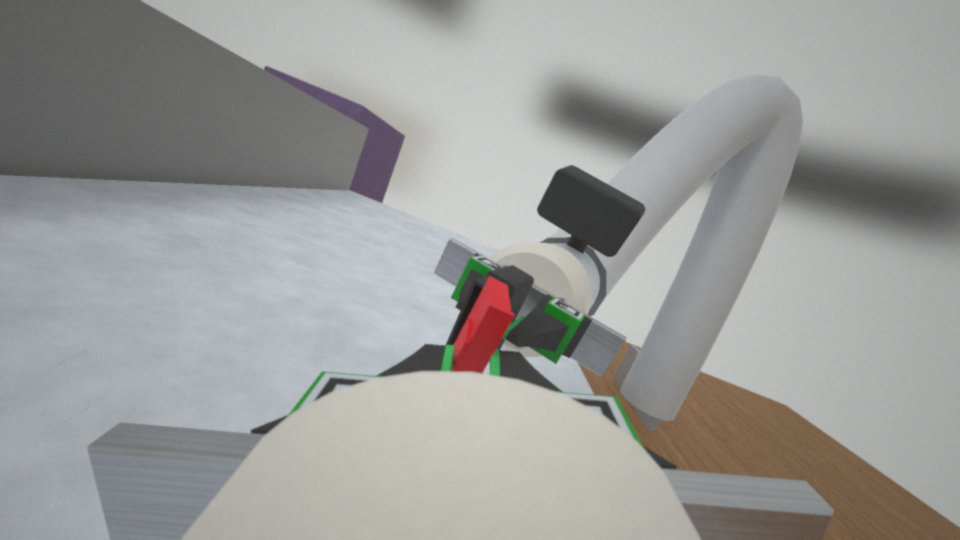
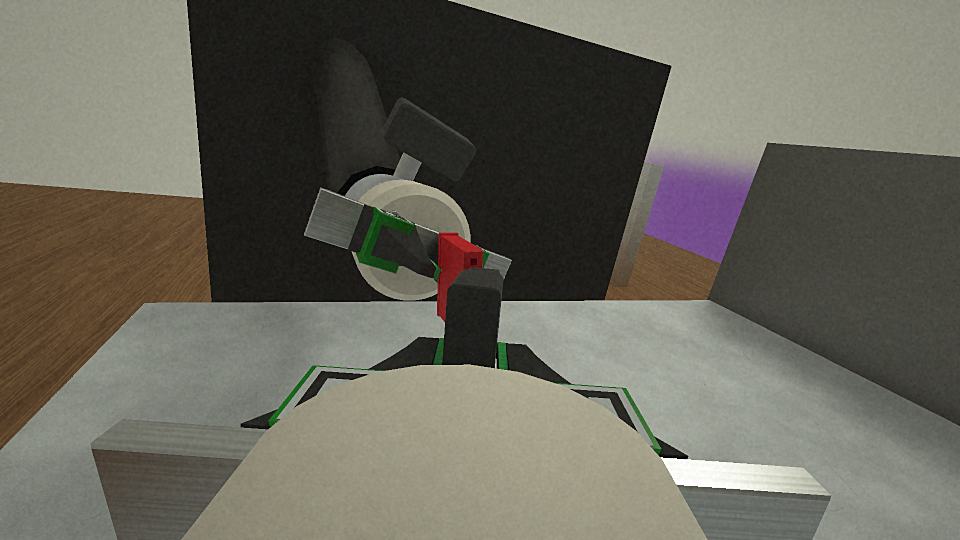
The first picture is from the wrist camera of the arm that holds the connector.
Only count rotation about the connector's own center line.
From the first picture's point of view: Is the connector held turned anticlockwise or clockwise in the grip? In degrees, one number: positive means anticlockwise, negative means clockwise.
-21
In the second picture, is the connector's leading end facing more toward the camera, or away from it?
Toward
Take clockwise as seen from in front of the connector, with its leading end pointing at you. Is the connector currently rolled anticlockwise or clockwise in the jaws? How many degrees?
Anticlockwise, 21 deg
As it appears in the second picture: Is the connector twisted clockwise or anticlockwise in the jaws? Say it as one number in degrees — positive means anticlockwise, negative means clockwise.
+21
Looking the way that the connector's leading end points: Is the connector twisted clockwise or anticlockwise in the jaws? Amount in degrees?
Clockwise, 21 deg
